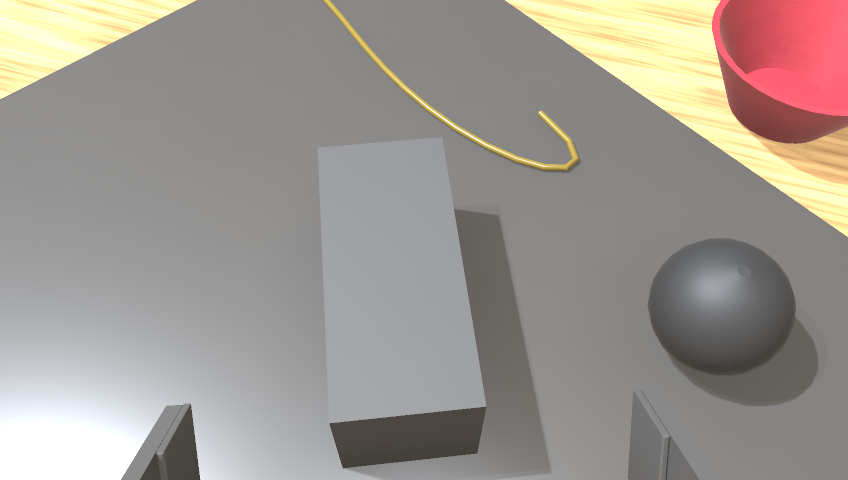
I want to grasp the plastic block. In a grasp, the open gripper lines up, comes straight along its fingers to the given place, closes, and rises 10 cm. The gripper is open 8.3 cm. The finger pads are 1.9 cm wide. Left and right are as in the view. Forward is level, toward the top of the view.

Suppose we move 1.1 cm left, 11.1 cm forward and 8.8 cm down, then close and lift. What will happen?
The fingers miss it, and close on air.

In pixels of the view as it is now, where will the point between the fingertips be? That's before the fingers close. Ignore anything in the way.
(388, 225)

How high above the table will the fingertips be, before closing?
5.9 cm

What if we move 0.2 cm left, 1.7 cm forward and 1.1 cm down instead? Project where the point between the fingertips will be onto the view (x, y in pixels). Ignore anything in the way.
(408, 380)

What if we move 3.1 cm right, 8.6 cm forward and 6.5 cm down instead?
(512, 249)
